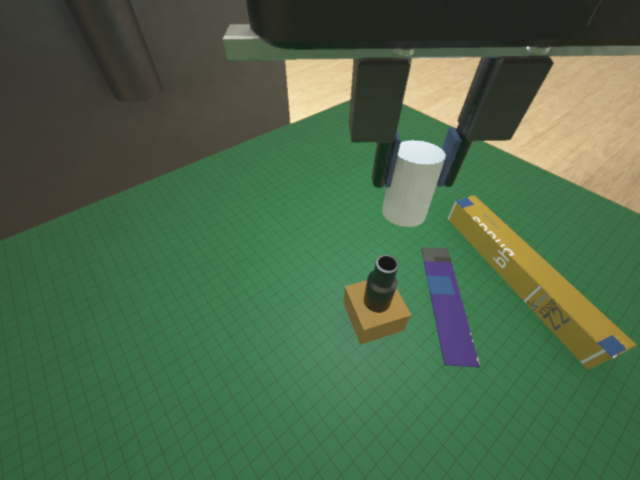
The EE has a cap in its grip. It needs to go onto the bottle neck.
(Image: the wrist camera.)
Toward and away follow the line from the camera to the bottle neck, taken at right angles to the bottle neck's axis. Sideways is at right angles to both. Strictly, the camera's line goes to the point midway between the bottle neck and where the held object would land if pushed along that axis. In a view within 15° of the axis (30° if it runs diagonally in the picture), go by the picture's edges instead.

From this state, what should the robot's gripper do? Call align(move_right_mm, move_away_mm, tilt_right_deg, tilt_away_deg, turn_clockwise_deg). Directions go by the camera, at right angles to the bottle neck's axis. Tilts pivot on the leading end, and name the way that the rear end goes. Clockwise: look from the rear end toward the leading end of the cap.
align(-1.0, -0.4, 1, -7, 0)
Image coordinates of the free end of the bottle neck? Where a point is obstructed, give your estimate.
[387, 263]
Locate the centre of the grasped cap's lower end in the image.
[403, 213]
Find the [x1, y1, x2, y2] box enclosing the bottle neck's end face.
[375, 254, 398, 272]
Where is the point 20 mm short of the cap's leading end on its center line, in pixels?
[413, 174]
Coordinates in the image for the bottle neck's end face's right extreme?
[398, 266]
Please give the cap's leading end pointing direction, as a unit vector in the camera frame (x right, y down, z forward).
[-0.02, 0.73, 0.68]
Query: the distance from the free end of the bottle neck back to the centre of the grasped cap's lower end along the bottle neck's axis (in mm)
39.0
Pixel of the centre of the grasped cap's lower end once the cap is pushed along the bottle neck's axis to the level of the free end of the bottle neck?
[389, 263]
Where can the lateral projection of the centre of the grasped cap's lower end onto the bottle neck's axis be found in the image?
[401, 213]
